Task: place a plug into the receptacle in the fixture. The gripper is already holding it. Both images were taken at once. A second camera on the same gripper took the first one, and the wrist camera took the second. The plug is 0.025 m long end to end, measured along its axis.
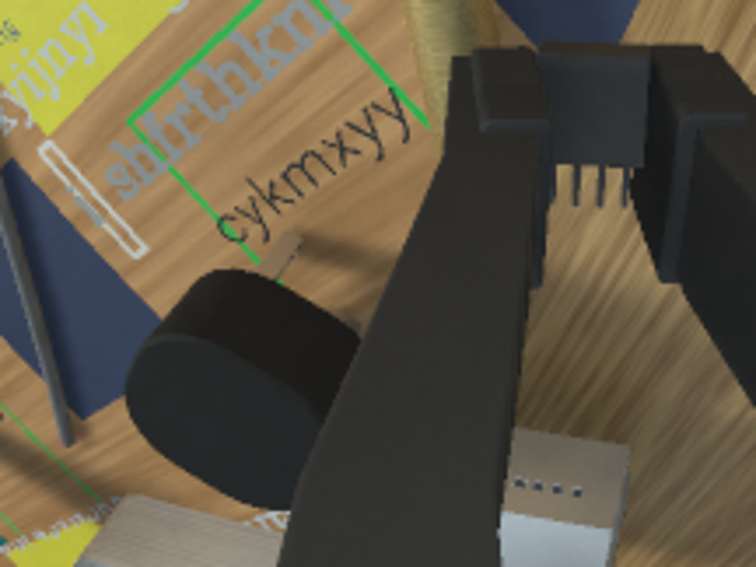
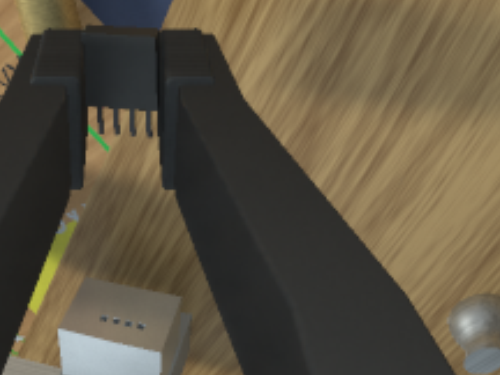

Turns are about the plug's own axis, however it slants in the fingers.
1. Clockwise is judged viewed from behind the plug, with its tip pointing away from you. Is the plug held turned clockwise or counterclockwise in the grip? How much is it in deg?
clockwise, 12°
